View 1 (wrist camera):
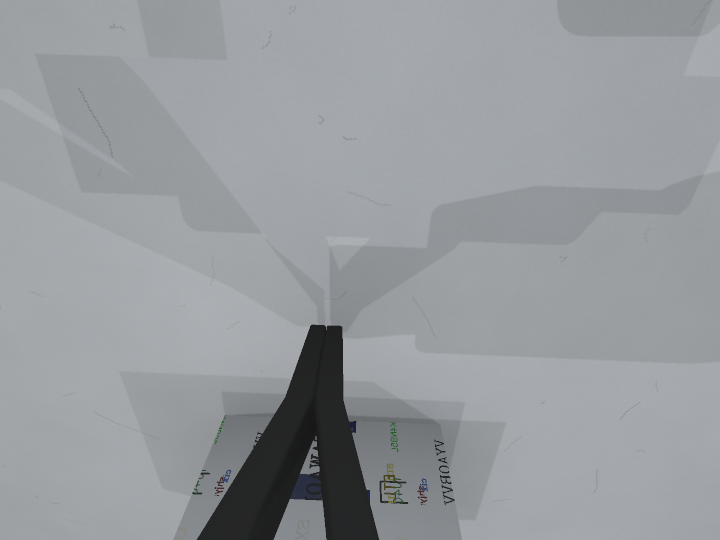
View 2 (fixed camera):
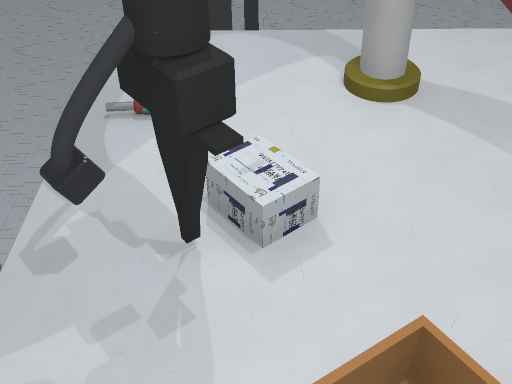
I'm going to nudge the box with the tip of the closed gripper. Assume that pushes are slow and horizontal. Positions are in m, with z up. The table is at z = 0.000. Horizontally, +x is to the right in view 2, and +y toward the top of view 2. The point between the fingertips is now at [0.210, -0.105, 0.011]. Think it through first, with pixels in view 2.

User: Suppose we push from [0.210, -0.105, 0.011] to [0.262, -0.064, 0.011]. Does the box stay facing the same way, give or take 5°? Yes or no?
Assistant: Center of mass: [261, 189]
Path: [191, 237] to [253, 204]
The line of the push goes through the center of mass.
That leaves almost no lever to turn it.
Answer: Yes
